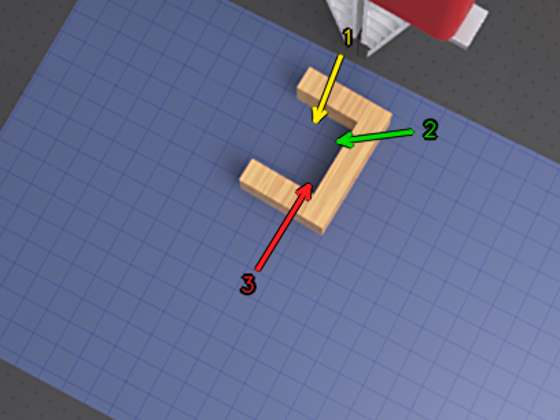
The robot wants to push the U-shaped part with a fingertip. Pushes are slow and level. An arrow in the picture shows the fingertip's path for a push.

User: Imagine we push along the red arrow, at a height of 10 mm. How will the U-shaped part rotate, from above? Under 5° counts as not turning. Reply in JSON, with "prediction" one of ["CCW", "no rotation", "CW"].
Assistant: {"prediction": "no rotation"}
